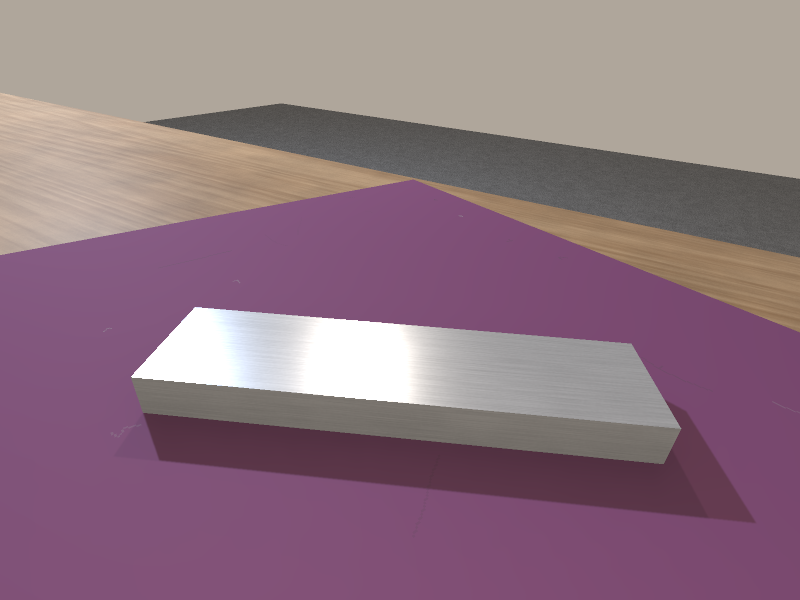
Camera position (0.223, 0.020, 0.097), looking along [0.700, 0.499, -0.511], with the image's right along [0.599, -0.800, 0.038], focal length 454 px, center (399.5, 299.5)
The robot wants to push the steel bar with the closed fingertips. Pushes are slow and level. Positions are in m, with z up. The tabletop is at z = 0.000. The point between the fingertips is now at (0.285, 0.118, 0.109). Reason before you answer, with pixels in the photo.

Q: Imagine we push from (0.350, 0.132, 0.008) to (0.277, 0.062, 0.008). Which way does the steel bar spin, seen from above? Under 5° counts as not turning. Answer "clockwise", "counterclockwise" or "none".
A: Center of mass: (401, 376)
Path: (359, 274) to (379, 481)
Looking along the push, its line passes 0.010 m right of the center of mass.
Pushing on the right turns it counterclockwise.
Answer: counterclockwise
